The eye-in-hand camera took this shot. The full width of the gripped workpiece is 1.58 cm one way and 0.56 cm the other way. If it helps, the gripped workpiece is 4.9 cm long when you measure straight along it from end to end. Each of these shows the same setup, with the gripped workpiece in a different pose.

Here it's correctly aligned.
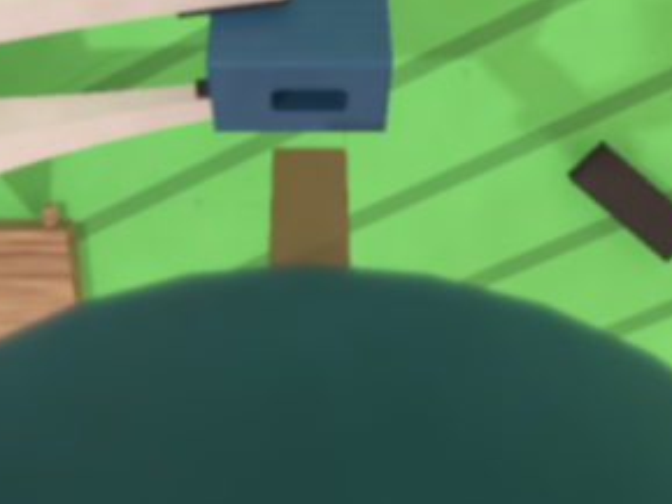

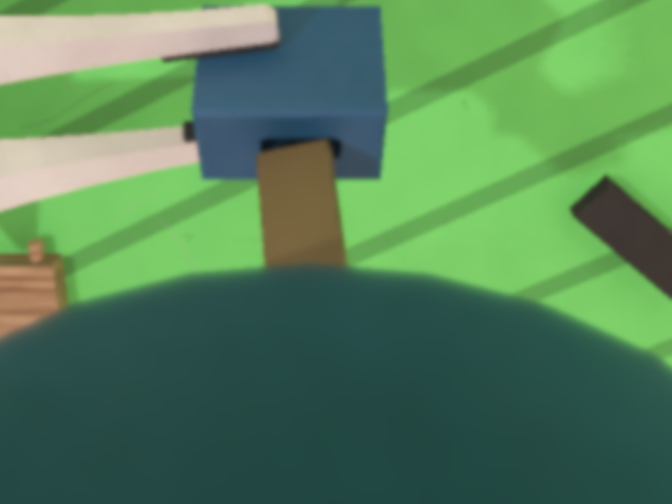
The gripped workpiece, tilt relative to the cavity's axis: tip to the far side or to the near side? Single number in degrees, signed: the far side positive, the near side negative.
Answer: -1.8
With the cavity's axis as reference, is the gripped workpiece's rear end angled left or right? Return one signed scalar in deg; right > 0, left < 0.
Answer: 5.6

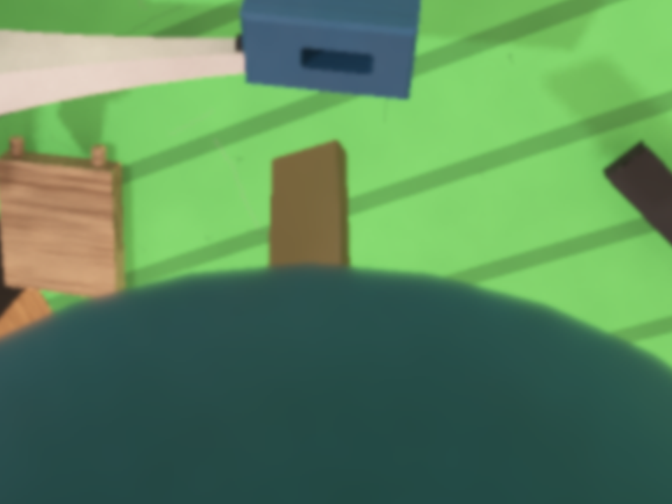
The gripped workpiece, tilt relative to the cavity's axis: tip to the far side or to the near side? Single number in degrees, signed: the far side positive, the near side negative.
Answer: 1.5
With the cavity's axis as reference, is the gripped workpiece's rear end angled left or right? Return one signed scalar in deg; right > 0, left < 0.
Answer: 7.9

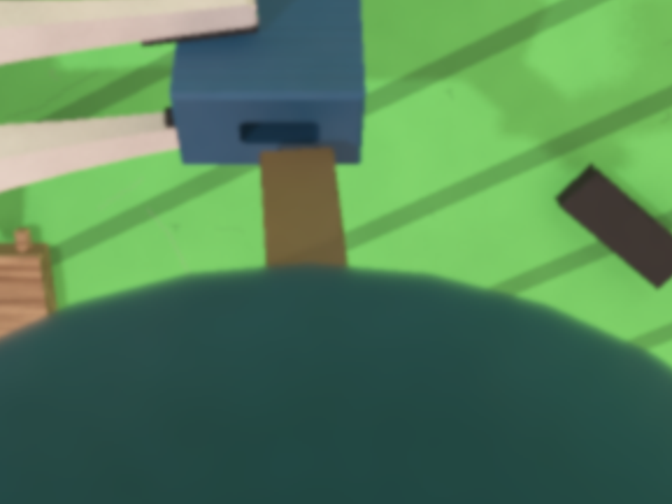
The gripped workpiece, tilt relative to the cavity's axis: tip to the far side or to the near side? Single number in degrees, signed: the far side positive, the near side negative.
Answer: 0.7
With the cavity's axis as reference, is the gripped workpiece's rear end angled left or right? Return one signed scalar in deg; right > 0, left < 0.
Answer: 4.6

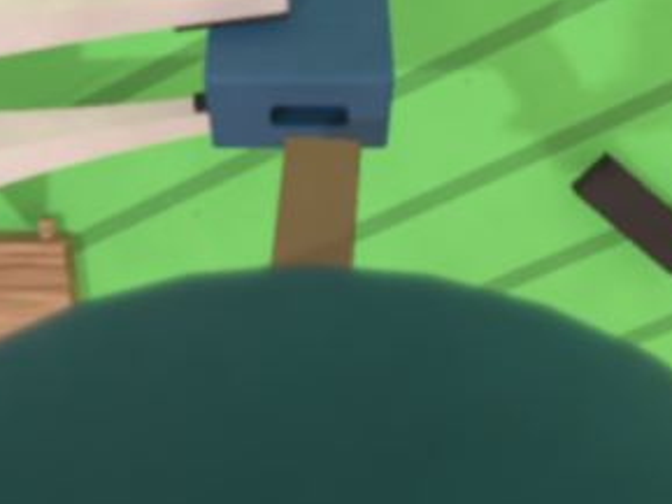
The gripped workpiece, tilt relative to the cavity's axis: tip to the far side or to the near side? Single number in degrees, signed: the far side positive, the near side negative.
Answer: -7.7
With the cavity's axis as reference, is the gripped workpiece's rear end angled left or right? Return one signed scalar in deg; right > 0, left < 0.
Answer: -5.1

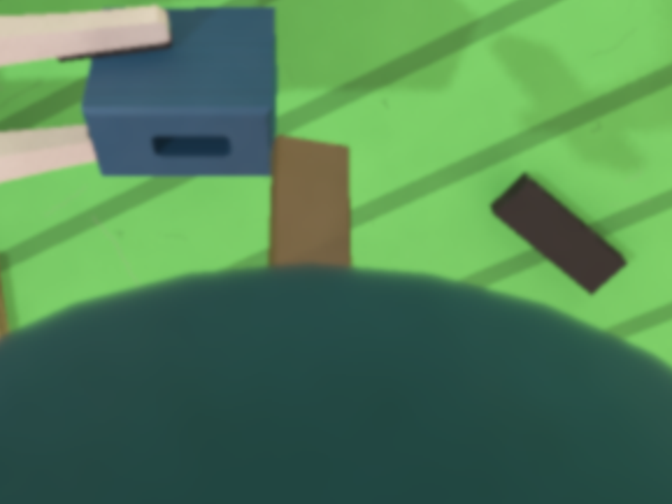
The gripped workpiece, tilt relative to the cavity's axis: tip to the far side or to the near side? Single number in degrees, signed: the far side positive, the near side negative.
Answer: -6.0
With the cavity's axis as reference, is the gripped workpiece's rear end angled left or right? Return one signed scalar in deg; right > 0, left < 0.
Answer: 0.1
